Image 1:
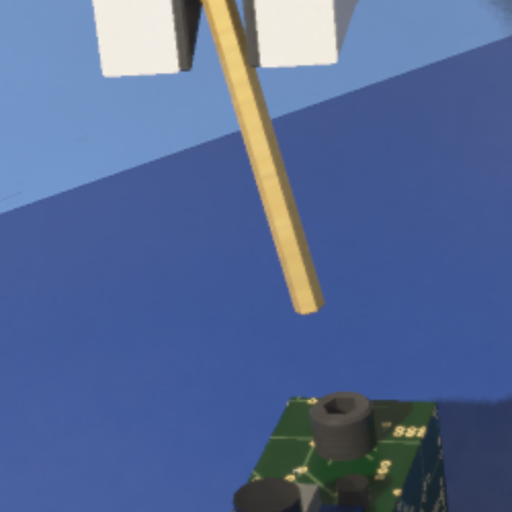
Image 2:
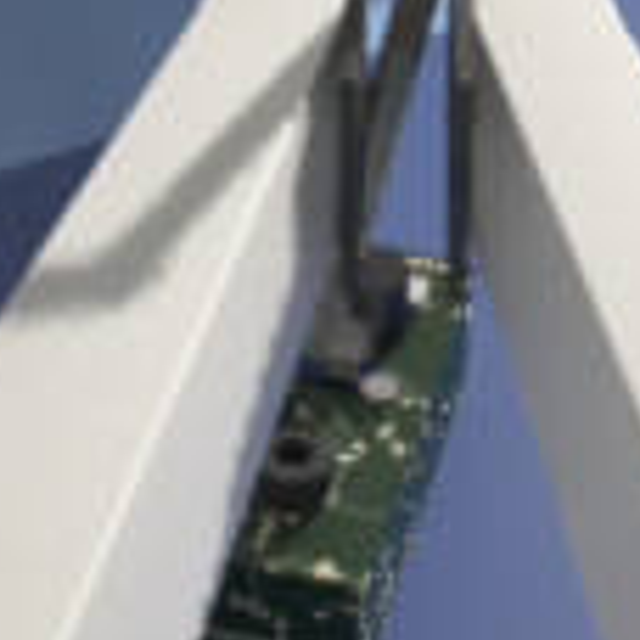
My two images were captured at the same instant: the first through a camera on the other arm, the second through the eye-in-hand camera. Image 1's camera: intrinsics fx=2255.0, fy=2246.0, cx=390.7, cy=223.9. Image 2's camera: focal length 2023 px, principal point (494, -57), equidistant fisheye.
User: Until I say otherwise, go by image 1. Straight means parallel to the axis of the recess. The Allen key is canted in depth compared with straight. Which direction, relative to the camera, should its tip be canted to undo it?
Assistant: Away from the camera

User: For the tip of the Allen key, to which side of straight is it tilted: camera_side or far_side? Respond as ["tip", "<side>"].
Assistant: ["tip", "camera_side"]

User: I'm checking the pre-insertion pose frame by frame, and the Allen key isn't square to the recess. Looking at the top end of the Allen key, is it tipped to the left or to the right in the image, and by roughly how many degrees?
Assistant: To the left, about 9°

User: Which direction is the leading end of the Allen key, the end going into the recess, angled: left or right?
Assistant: right

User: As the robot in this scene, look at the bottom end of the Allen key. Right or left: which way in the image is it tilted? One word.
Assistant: right

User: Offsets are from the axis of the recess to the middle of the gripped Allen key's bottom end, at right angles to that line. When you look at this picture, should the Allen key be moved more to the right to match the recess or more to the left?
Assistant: right

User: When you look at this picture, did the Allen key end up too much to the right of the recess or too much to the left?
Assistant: left

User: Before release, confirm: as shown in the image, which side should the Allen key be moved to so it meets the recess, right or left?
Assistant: Right
